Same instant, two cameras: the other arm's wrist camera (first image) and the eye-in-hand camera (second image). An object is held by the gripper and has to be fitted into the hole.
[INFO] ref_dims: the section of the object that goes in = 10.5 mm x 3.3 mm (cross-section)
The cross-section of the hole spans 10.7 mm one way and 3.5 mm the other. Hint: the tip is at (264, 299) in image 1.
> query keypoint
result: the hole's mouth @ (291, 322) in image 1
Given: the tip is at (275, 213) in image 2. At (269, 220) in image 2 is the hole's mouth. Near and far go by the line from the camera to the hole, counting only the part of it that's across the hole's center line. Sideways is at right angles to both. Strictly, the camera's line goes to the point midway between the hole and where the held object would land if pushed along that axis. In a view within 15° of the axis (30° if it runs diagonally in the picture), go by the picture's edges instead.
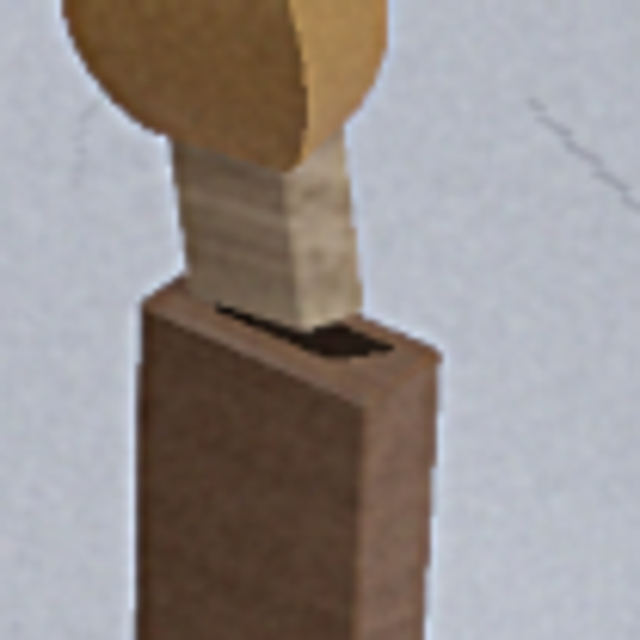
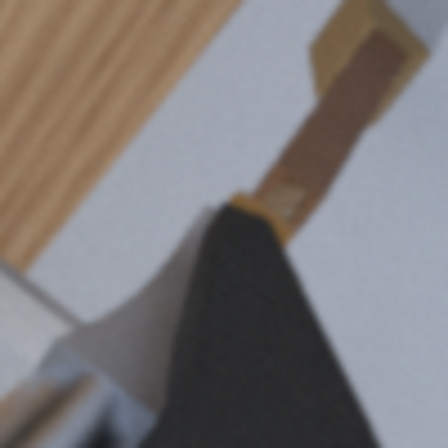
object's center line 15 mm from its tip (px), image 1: (229, 42)
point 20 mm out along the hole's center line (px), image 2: (214, 305)
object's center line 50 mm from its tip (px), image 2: (92, 410)
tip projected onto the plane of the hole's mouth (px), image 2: (277, 211)
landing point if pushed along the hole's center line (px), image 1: (263, 310)
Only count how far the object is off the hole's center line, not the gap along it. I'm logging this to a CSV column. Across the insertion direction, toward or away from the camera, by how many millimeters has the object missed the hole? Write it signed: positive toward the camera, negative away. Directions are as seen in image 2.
2
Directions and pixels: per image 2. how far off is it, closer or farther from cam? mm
closer, 2 mm
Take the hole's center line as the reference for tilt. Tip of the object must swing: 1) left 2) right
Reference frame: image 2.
1
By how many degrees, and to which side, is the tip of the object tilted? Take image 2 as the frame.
4° to the right
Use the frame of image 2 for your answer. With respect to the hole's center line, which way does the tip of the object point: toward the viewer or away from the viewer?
away
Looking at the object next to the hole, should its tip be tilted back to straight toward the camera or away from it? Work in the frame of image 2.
Its tip should be tilted back toward the camera.
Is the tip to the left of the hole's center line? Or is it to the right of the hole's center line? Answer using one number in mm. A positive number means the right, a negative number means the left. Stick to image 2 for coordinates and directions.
0
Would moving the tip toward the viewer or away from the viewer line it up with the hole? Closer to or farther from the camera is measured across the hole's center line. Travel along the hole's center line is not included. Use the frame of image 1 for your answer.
toward
